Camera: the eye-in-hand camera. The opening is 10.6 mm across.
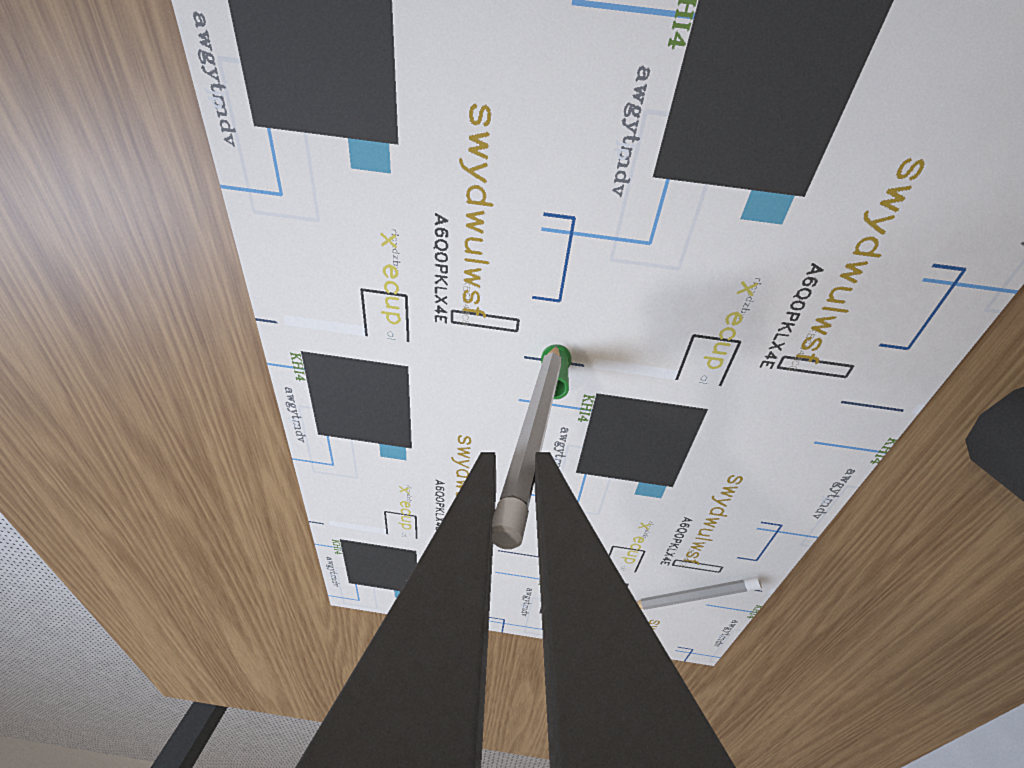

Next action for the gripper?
Tilt the held pencil's tail end 6 deg right, pivoting on its leading end. Shift the held pencil 25.7 mm away from the camera. Then slide it straight in.
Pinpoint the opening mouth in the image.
(555, 388)
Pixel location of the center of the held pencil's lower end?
(556, 346)
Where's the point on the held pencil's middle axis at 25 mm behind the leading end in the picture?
(549, 371)
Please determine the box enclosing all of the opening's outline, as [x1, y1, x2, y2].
[545, 379, 565, 396]
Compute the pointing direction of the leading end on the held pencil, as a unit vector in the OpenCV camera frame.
[0.20, -0.52, 0.83]
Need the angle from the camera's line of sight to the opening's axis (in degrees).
32
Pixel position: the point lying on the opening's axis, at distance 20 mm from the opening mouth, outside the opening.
(555, 410)
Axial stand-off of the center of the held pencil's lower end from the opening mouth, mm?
2.1 mm
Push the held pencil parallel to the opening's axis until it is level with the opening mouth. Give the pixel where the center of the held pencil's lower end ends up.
(556, 344)
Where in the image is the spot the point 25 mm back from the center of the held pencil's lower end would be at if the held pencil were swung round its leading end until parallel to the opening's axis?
(555, 371)
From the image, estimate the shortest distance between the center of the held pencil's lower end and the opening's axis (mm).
25.7
